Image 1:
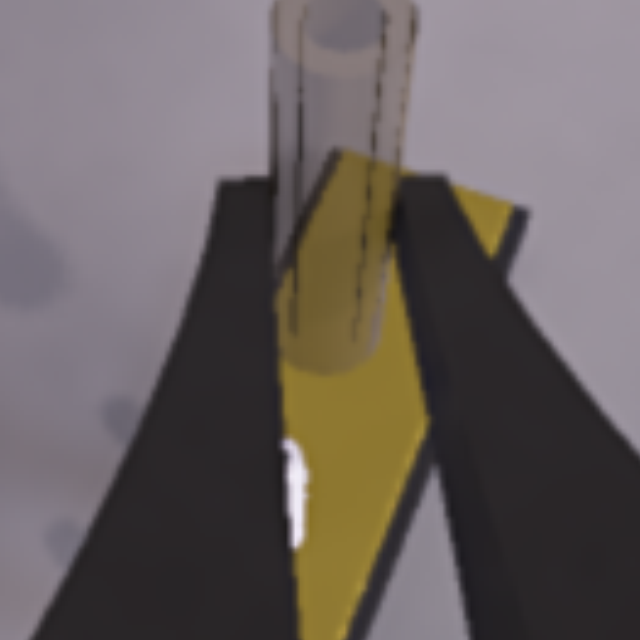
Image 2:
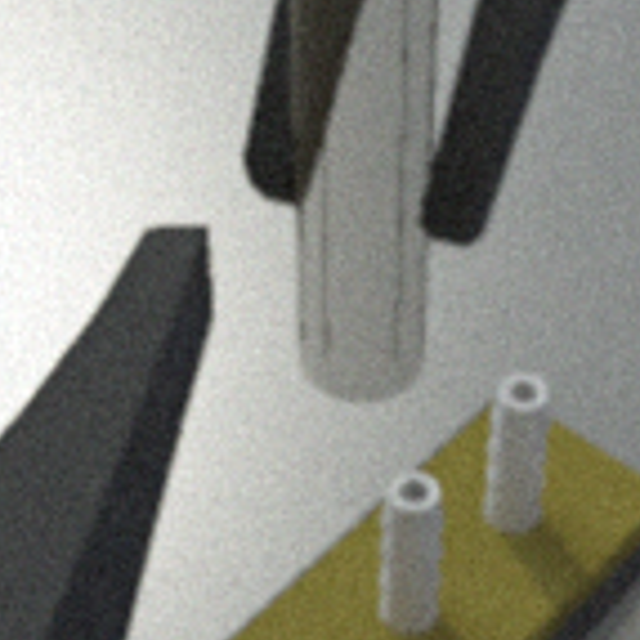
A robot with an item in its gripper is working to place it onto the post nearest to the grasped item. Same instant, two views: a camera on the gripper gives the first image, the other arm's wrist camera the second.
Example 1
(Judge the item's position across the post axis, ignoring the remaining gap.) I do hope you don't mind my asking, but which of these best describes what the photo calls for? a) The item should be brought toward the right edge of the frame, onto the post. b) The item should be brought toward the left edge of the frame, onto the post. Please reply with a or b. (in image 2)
a
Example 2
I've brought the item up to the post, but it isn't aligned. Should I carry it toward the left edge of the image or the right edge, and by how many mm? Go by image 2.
The right edge, 5.8 mm
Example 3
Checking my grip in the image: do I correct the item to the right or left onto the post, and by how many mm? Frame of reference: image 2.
Right, 5.8 mm
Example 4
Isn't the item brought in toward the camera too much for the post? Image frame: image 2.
Yes
